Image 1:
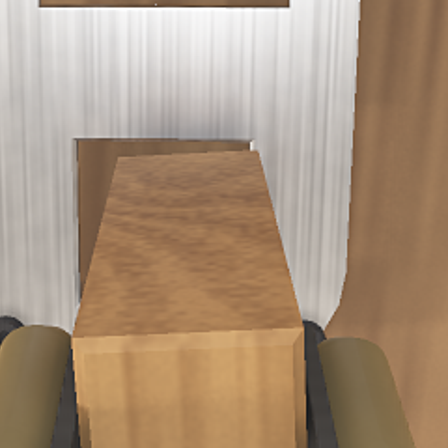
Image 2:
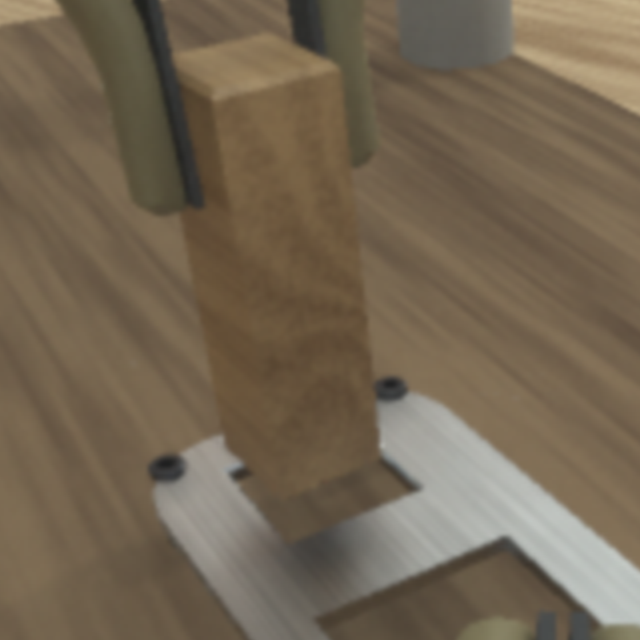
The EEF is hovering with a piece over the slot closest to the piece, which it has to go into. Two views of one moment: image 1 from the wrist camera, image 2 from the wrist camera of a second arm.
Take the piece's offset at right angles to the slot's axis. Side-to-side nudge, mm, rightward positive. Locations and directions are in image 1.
-3.9 mm
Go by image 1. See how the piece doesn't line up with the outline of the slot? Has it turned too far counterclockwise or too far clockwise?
counterclockwise
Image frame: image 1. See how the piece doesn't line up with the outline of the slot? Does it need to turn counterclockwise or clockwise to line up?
clockwise
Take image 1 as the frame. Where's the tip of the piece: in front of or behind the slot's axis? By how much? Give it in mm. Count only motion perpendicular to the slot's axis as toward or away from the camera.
3.6 mm in front
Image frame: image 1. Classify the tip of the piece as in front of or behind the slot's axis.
in front
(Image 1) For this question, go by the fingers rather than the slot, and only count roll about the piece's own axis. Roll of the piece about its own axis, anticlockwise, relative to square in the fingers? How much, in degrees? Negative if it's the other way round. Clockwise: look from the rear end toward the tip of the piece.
5
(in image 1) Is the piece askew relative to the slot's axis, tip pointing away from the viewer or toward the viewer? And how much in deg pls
0°
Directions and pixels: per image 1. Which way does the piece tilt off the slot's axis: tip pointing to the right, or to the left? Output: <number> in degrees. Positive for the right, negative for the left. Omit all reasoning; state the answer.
0
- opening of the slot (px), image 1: (162, 226)
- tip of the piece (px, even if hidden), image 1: (191, 218)
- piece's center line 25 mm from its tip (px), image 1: (191, 282)
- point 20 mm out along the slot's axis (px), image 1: (159, 273)
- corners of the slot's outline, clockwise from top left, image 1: (76, 142), (250, 143), (246, 307), (78, 305)
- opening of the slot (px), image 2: (322, 478)
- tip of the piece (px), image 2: (303, 457)
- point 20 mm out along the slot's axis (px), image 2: (307, 375)
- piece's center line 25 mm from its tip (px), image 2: (282, 317)
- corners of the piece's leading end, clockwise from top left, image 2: (234, 453), (322, 417), (373, 461), (283, 500)
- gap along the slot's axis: 8.0 mm
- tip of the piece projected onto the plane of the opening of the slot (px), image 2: (309, 497)
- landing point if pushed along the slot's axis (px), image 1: (191, 202)
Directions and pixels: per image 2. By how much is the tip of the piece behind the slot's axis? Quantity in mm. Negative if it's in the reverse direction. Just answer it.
-4.7
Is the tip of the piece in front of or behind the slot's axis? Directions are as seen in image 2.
in front
